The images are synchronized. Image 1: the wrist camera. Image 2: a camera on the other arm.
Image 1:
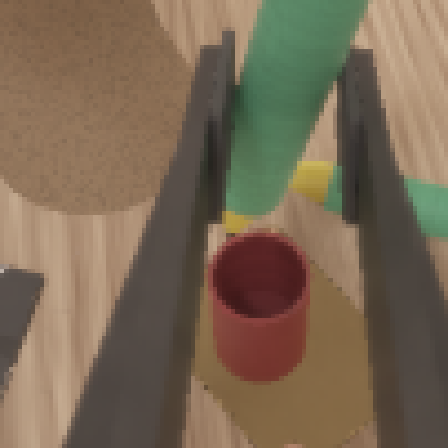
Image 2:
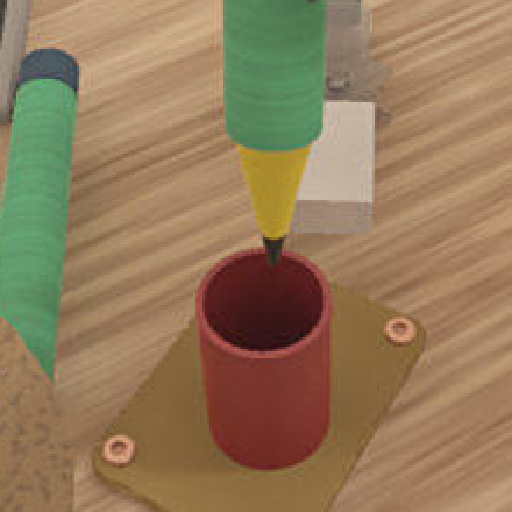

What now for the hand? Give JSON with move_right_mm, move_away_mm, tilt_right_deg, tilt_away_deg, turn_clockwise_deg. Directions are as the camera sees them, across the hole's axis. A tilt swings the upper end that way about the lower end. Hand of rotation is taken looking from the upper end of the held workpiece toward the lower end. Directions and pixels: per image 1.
{"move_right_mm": 6.7, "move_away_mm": -0.4, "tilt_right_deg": -10, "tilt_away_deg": 6, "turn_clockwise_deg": 0}
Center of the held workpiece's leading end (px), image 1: x=228, y=236
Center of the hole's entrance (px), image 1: x=259, y=276
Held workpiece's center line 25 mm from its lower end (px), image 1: x=246, y=187
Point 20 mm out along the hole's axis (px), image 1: x=258, y=235
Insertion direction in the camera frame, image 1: [-0.01, 0.68, 0.73]
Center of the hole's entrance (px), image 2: x=263, y=300
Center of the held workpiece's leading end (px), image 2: x=273, y=262
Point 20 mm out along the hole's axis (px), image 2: x=260, y=230
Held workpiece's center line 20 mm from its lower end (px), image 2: x=273, y=164
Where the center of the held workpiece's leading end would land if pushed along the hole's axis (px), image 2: x=276, y=329
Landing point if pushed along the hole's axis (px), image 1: x=231, y=275
